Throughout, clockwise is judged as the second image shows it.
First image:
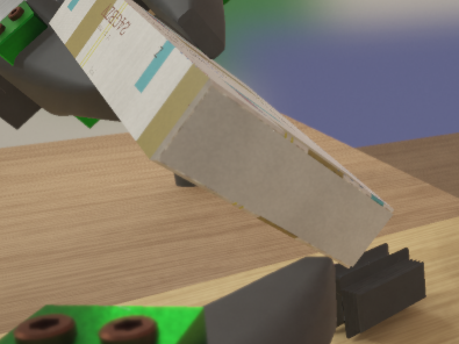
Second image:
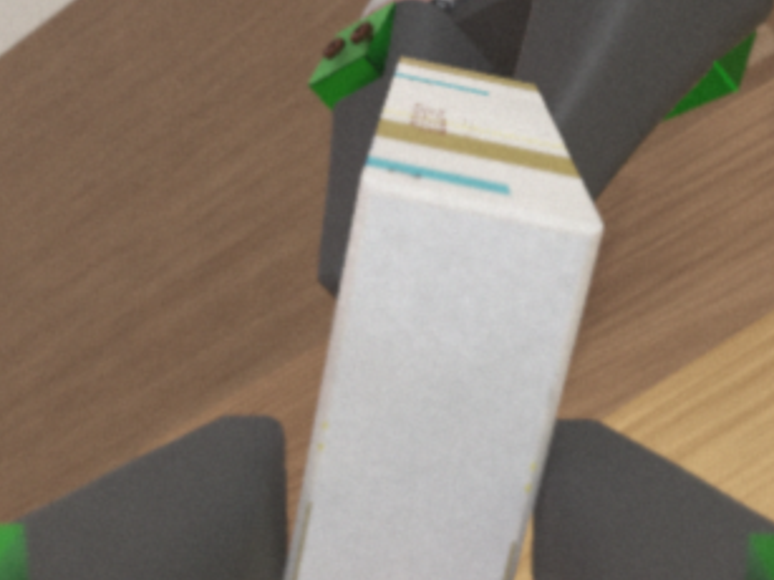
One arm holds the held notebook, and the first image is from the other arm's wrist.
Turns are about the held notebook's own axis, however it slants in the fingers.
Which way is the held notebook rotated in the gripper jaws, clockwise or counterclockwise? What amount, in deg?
Clockwise, 11 degrees
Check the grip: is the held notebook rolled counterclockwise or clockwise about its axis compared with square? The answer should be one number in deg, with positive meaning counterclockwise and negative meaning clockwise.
-11
